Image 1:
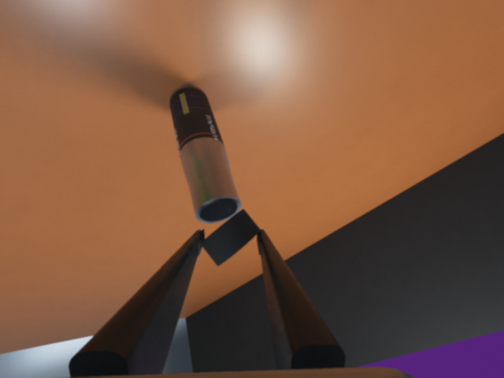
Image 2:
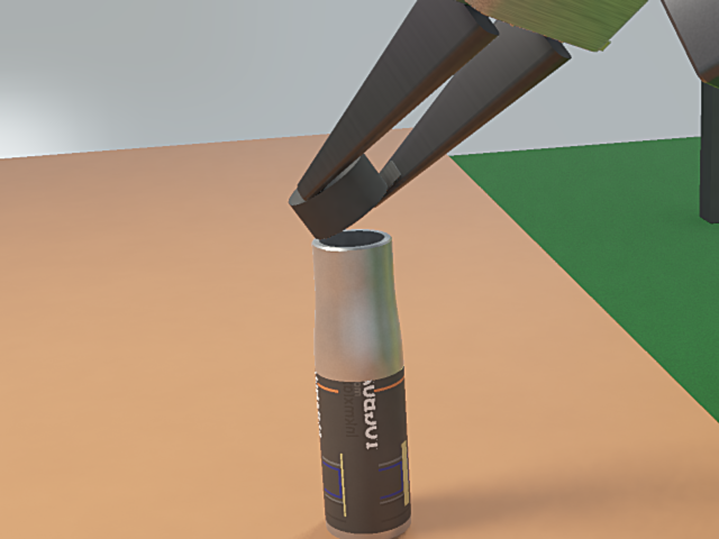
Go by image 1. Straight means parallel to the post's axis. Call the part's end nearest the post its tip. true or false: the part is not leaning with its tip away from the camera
true
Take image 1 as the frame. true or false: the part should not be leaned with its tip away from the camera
false
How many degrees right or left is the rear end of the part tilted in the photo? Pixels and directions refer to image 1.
23° right.
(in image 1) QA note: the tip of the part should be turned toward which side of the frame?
Right
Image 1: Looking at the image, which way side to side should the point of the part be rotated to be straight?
Right
